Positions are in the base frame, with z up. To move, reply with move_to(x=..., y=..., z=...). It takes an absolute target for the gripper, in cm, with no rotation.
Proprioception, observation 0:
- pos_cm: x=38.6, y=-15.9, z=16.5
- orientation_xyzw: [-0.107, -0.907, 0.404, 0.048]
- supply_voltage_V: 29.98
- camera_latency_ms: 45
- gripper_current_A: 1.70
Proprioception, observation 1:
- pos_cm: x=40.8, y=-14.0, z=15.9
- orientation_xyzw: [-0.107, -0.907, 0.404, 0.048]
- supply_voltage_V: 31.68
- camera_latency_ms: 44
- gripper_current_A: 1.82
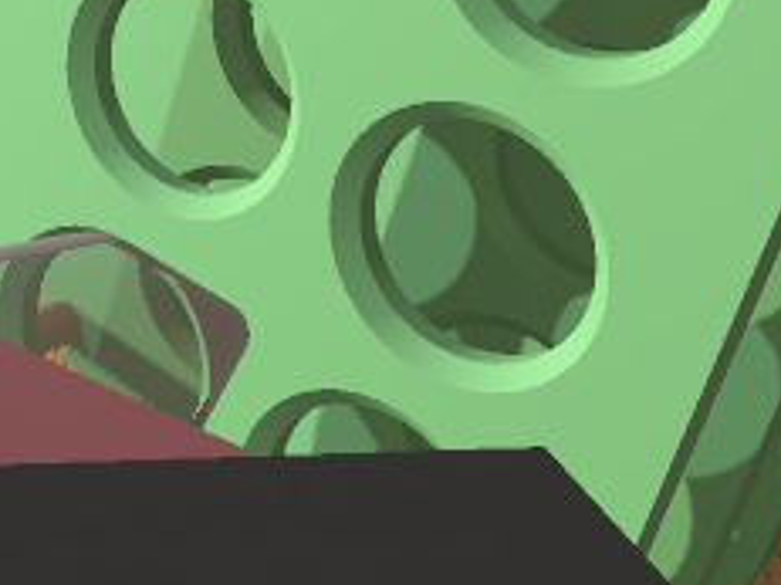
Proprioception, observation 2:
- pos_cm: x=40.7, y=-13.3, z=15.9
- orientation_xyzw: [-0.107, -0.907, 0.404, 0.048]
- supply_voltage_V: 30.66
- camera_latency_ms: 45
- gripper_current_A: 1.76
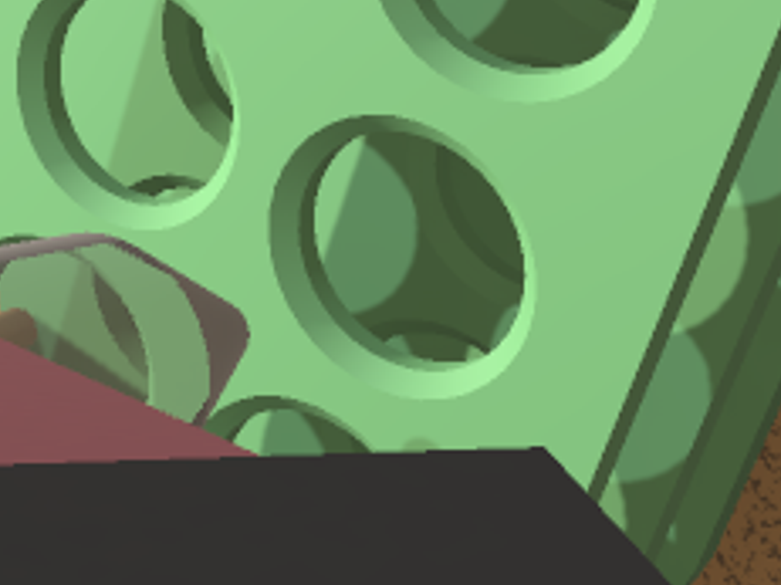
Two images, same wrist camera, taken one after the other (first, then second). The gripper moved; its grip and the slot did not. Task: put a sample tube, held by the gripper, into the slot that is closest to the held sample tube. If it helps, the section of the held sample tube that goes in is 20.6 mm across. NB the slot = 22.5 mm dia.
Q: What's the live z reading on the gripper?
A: 15.9
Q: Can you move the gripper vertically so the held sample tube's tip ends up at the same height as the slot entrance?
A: move_to(x=40.7, y=-13.3, z=13.7)
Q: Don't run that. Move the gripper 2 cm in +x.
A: move_to(x=42.7, y=-13.3, z=15.9)
